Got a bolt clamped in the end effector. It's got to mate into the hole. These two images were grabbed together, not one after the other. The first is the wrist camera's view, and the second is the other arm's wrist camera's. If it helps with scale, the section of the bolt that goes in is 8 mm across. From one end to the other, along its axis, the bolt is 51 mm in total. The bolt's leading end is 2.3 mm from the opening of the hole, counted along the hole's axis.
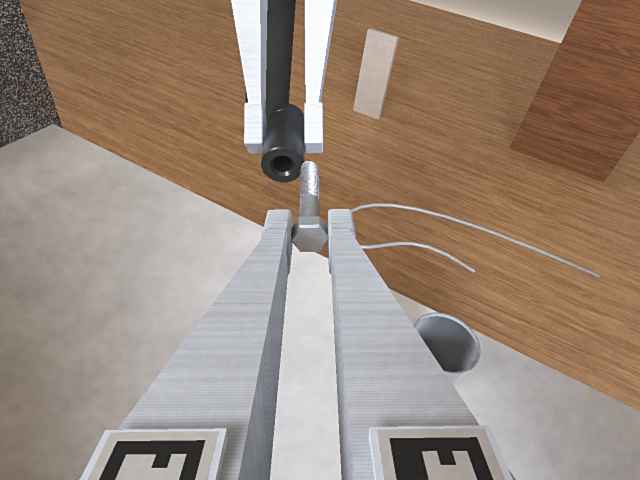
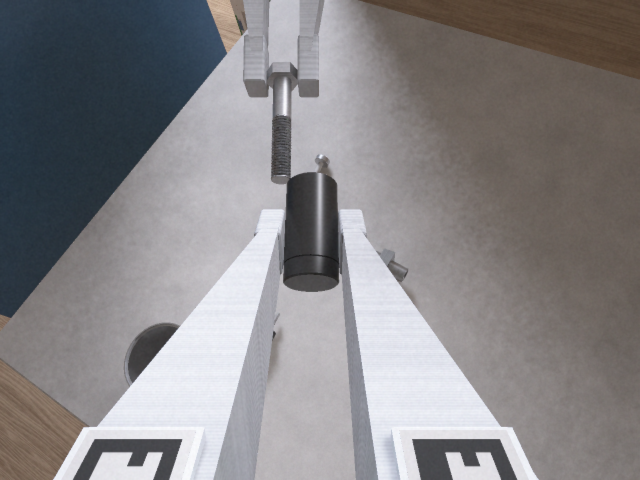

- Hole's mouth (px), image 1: (282, 165)
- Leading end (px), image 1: (309, 168)
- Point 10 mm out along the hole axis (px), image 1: (281, 179)
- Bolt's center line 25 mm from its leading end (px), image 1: (309, 199)
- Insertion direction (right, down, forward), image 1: [-0.01, -0.71, 0.70]
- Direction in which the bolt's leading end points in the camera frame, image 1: [-0.02, -0.63, 0.78]
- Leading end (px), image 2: (280, 180)
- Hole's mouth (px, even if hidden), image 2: (311, 185)
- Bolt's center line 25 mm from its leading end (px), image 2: (281, 124)
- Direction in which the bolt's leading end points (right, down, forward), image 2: [0.01, 0.95, -0.31]
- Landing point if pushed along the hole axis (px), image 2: (280, 185)
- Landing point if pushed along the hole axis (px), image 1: (309, 165)
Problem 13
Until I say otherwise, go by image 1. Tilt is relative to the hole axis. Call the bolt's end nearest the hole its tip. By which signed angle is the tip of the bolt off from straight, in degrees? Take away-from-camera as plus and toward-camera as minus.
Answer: +7°
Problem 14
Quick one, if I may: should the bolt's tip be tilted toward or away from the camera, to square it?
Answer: Toward
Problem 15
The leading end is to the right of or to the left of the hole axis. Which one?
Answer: Right
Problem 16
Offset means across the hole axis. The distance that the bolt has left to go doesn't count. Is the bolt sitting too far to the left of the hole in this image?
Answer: No
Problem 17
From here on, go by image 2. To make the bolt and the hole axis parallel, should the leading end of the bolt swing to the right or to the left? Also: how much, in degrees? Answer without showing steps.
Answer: Left, 1°
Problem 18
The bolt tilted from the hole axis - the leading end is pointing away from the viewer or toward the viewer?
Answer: Away
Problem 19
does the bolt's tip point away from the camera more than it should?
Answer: yes
